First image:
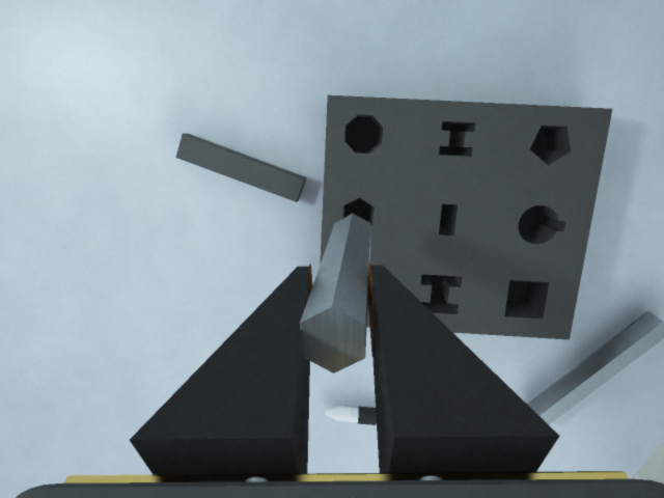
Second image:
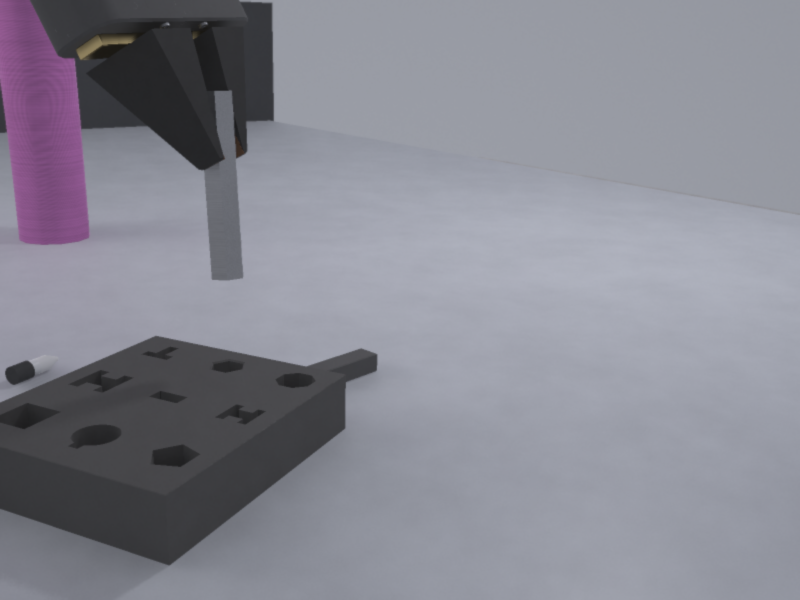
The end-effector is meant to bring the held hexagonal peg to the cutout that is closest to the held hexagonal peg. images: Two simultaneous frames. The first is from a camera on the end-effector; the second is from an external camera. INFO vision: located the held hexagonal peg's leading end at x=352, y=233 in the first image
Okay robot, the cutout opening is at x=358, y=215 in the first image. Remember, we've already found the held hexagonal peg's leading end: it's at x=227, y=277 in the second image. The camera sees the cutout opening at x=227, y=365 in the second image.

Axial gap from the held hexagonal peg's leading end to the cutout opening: 50.6 mm
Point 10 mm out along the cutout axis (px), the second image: x=227, y=349
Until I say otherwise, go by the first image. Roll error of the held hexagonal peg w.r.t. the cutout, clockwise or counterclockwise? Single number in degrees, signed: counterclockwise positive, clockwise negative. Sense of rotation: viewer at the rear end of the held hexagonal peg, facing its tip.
4
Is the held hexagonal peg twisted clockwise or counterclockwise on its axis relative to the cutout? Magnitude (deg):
4° counterclockwise
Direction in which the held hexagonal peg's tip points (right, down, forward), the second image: [0.02, 0.98, 0.21]
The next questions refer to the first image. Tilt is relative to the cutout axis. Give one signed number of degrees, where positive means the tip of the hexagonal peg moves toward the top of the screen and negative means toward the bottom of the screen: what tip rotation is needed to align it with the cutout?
-4
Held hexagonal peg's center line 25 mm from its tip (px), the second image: x=224, y=232
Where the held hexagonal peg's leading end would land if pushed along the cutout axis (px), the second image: x=230, y=363
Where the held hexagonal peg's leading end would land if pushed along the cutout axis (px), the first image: x=352, y=215
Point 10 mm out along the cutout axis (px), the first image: x=358, y=218
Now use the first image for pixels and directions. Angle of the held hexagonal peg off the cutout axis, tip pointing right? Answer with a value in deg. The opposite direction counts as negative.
3
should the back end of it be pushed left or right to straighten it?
right
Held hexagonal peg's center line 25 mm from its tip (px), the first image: x=349, y=250
